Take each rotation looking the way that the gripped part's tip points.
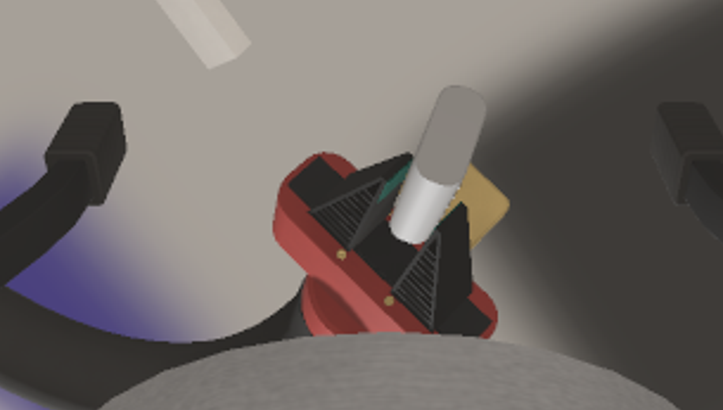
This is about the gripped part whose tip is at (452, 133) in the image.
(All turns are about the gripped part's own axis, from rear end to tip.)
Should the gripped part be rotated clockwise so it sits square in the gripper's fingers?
No
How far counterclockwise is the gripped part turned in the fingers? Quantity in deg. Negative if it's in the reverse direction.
-24
